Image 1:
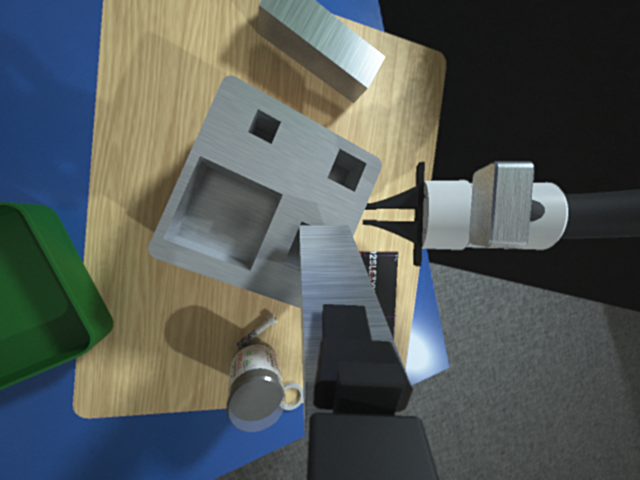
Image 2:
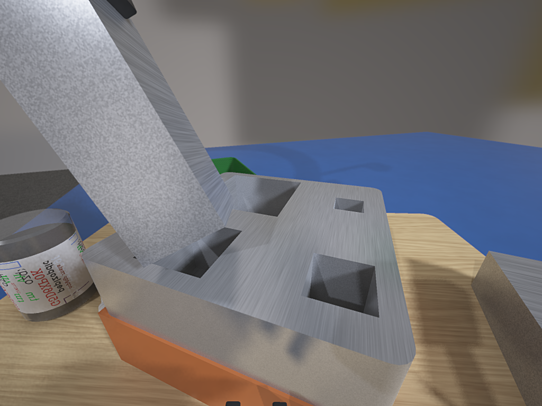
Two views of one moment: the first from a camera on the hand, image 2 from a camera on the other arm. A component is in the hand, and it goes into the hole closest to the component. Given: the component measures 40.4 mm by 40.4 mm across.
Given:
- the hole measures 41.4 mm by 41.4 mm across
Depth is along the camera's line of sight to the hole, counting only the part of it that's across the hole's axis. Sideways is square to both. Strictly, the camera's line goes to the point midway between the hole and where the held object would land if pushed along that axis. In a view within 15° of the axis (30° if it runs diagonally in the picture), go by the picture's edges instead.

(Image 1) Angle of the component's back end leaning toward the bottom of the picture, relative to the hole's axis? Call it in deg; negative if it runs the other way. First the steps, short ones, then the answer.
Tip at x=323, y=246
50 mm back along its center line: x=330, y=284
If it were straight, that would be at x=344, y=253
The difference has a component of 33.8 px toward the bottom of the picture
At about 1.47 px/mm, that's 33.8 / 1.47 = 23.0 mm
Its back end leans asin(23.0 / 50) = 27° that way, so its tip points toward the top of the picture
So: 27

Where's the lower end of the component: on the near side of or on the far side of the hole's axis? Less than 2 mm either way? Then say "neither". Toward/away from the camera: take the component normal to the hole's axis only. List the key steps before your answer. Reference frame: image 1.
Image 1: tip at x=323, y=246, hole at x=313, y=251
Image 2: tip at x=196, y=229, hole at x=192, y=243
Let g be the gap along the axis, d the offset away from image 1's camera, and s the offset downward in image 1
s ≈ -7.4 mm
In image 1 it looks 5.7 mm out along the axis: 0.27 g + 0.96 d + 0.06 s = 5.7
In image 2 it looks 6.3 mm out along the axis: 0.83 g - 0.4 d + 0.38 s = 6.3
Solving: g = 12.4 mm, d = 2.9 mm
So: Far side

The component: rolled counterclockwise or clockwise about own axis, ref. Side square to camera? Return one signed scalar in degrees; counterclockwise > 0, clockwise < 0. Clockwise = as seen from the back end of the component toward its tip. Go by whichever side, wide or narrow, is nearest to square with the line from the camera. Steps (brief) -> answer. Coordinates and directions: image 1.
Across its tip, its midline runs from x=299, y=246 to x=346, y=246
Square to the camera, that would run from x=299, y=250 to x=346, y=242
So it's rolled about 11° clockwise
So: -11

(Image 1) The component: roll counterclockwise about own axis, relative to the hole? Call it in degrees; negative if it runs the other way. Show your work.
Across its tip, its midline runs from x=299, y=246 to x=346, y=246
Matched to the hole, that would run from x=301, y=237 to x=343, y=255
So it's rolled about 26° counterclockwise
So: 26
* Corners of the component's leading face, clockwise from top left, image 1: x=299, y=225, x=348, y=225, x=344, y=265, x=299, y=266
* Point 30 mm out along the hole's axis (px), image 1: x=322, y=256
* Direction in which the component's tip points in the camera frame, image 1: [-0.08, -0.50, 0.86]
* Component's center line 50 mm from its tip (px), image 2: x=138, y=138
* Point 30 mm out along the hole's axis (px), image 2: x=182, y=193
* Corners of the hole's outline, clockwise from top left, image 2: x=132, y=257, x=186, y=219, x=242, y=230, x=200, y=278
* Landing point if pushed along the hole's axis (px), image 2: x=200, y=248
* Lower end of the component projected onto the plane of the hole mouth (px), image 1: x=319, y=245
